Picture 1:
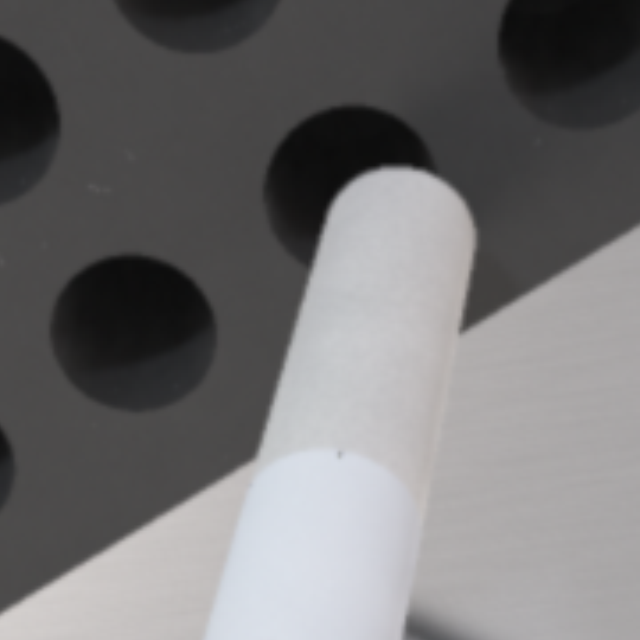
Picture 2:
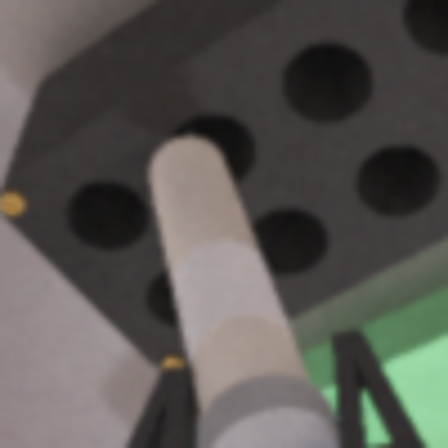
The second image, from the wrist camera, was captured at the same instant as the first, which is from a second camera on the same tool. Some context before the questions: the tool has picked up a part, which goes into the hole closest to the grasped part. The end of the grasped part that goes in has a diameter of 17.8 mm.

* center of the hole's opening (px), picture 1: (350, 193)
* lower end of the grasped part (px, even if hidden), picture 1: (401, 233)
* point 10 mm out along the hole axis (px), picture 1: (353, 222)
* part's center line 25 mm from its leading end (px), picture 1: (373, 348)
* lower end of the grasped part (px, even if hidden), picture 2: (187, 171)
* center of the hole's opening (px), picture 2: (212, 151)
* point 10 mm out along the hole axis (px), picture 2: (211, 173)
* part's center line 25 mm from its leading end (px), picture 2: (200, 214)
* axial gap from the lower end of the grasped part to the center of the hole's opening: 11 mm
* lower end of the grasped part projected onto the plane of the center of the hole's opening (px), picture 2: (189, 148)
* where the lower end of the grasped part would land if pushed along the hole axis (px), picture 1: (396, 201)
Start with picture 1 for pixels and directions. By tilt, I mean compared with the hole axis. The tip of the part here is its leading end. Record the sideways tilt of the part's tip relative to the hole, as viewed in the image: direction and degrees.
Right, 11°
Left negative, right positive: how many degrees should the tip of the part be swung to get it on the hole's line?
-11°
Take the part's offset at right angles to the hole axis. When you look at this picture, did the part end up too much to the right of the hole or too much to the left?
right
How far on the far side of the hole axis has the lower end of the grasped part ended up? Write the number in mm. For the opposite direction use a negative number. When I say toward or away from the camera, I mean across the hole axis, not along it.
2
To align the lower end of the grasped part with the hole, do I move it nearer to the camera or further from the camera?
nearer
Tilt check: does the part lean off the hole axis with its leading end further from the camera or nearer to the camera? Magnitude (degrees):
8° nearer
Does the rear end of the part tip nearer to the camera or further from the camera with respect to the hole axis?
further
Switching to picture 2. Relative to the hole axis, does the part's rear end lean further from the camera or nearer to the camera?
nearer
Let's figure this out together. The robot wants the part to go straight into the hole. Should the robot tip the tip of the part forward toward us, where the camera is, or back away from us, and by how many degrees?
Forward toward us, 10 degrees.
